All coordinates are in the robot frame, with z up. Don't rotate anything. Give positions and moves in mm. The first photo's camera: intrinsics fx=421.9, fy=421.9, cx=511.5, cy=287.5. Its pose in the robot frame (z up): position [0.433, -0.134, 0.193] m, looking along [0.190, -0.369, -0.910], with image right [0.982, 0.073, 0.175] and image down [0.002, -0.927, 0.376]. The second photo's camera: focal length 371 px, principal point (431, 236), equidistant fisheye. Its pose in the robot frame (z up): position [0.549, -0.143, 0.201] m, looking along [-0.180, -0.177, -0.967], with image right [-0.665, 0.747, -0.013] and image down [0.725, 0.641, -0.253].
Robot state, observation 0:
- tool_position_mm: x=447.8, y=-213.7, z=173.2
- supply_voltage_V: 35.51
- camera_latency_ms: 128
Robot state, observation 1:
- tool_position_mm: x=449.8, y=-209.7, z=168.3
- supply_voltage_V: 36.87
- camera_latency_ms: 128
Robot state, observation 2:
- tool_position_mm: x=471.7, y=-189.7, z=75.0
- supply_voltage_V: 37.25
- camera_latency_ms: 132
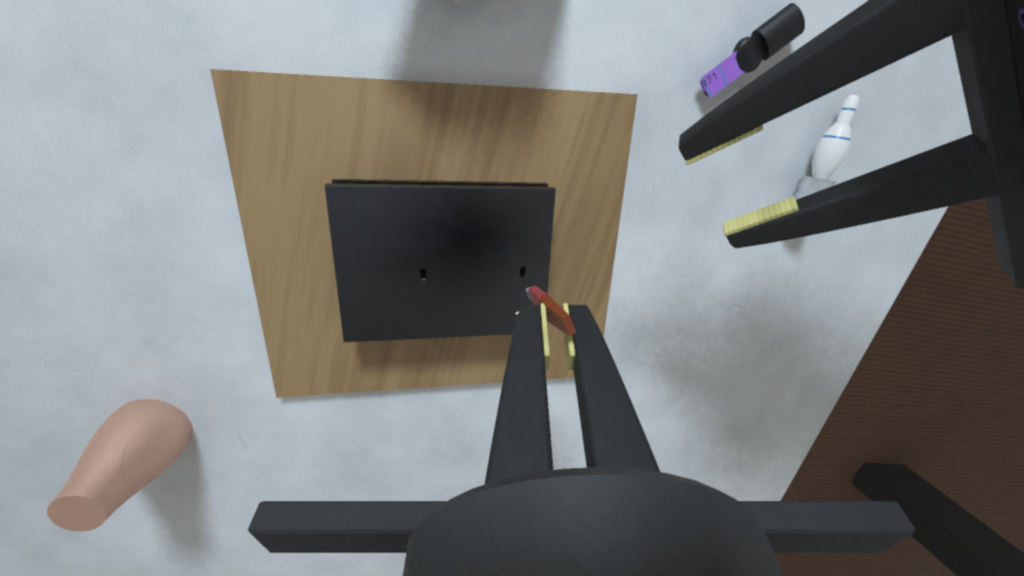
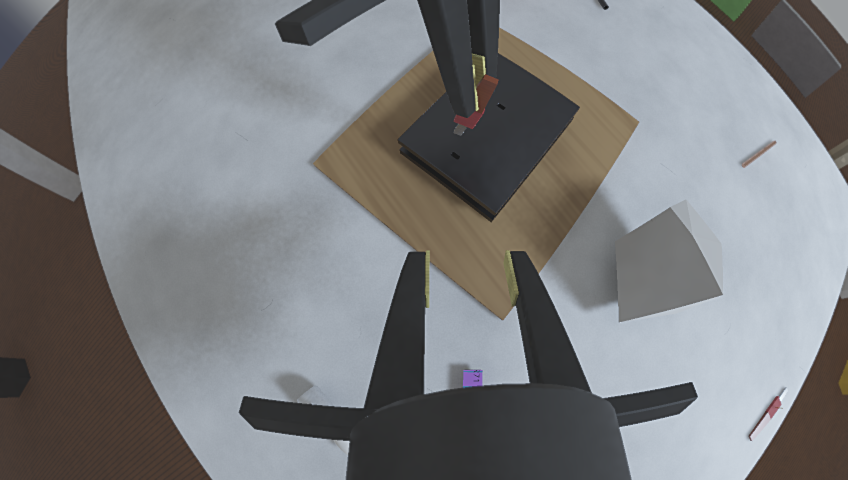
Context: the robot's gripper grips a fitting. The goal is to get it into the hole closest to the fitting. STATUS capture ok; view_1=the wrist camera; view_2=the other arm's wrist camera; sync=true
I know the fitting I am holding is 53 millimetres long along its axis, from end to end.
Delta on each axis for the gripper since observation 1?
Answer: x=21.9, y=20.0, z=-93.3

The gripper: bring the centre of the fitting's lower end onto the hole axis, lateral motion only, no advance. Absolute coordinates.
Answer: x=473.3, y=-188.6, z=75.0

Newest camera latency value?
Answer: 132 ms
